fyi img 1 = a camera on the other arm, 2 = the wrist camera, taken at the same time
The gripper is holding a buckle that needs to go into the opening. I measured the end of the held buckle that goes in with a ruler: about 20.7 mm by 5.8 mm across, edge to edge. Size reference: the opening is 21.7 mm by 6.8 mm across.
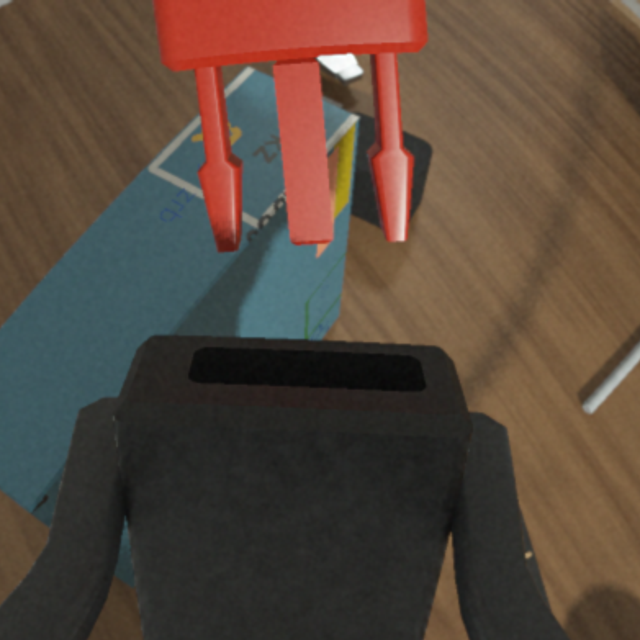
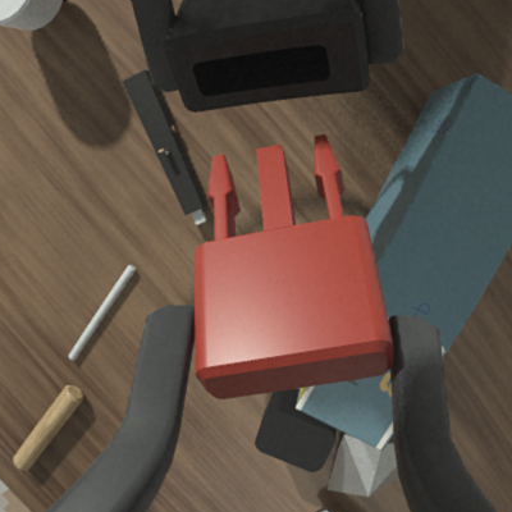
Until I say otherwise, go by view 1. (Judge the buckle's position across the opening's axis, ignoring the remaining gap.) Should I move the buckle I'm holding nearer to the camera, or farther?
I should move it nearer.
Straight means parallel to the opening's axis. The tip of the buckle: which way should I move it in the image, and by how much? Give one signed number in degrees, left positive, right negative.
6°
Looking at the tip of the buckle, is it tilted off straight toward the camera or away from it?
Toward
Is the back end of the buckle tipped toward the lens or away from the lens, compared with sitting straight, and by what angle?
Away from the lens, 6°
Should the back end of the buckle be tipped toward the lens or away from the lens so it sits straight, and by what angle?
Toward the lens, 6°
